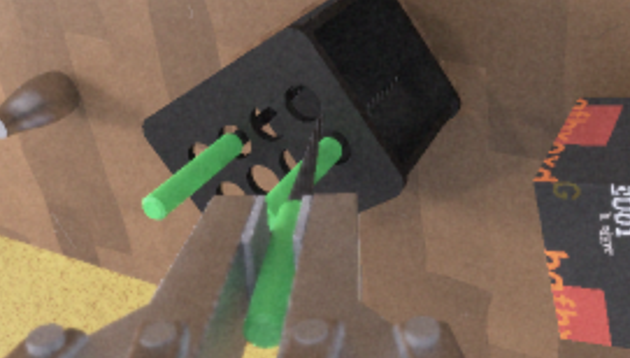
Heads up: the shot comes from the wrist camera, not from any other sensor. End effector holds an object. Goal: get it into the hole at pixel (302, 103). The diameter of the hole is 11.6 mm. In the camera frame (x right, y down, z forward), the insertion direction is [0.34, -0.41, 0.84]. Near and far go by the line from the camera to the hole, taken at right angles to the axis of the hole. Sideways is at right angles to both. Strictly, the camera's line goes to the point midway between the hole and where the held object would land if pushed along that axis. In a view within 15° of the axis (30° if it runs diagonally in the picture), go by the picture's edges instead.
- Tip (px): (321, 115)
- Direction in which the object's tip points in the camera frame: [-0.03, -0.38, 0.92]
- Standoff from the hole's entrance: 3 mm
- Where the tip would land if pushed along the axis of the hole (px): (327, 110)
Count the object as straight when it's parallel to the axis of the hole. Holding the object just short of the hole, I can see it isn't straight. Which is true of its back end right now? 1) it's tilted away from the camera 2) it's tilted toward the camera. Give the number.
2
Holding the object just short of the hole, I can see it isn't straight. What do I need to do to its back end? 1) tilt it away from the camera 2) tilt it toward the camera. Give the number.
1
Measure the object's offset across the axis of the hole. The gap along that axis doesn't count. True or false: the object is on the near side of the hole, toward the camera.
True
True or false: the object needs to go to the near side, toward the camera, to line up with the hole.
False
